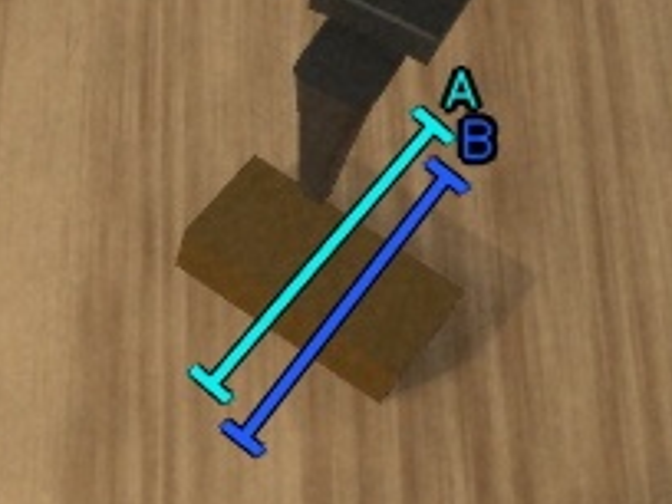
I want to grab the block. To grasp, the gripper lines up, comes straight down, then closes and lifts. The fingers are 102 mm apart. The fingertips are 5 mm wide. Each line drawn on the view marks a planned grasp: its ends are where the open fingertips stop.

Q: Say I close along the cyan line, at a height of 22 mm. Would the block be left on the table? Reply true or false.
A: true
